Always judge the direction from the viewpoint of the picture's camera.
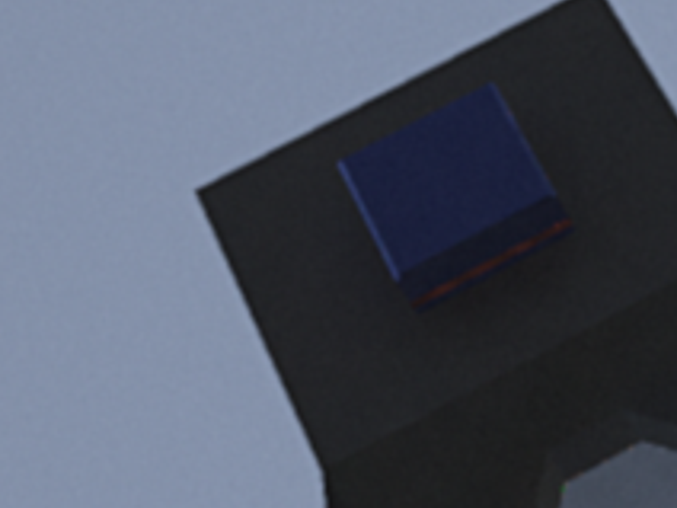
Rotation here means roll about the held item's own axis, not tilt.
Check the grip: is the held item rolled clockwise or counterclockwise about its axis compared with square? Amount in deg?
Counterclockwise, 15 degrees
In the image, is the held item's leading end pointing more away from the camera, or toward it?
Toward
